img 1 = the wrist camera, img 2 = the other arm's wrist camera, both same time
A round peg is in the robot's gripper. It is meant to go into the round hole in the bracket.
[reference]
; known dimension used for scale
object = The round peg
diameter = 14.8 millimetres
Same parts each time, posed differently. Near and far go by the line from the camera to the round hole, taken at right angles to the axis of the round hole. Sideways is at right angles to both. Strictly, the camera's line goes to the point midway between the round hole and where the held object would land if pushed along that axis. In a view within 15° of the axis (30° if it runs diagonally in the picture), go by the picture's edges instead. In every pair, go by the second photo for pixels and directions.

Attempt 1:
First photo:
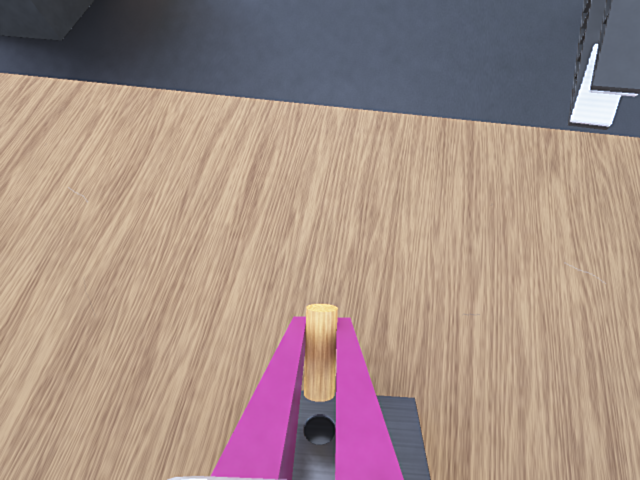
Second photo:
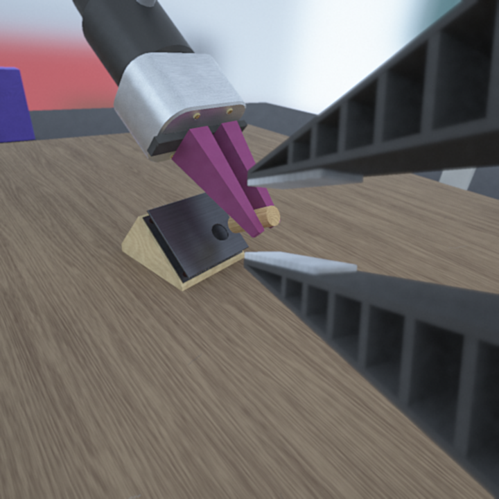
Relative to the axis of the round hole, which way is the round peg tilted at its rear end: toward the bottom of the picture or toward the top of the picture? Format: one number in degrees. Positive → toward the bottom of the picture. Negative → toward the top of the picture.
20
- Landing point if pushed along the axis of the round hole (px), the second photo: x=222, y=235

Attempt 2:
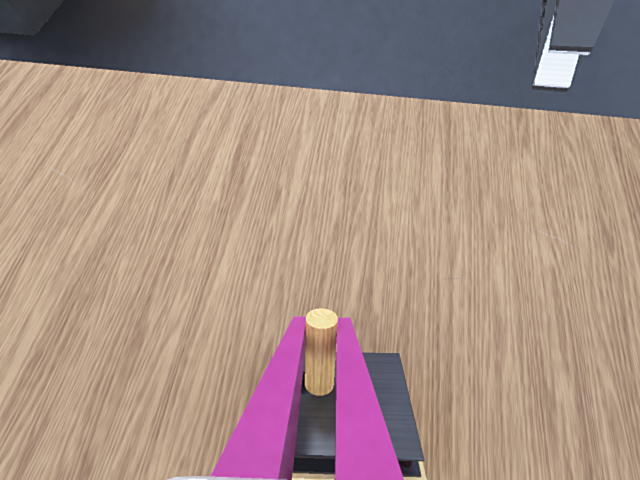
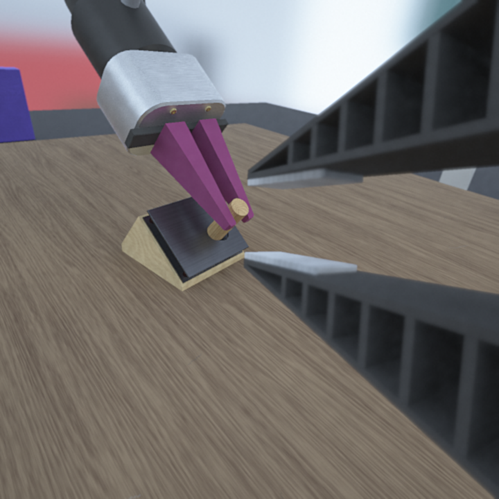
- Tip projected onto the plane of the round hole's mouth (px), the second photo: x=215, y=232
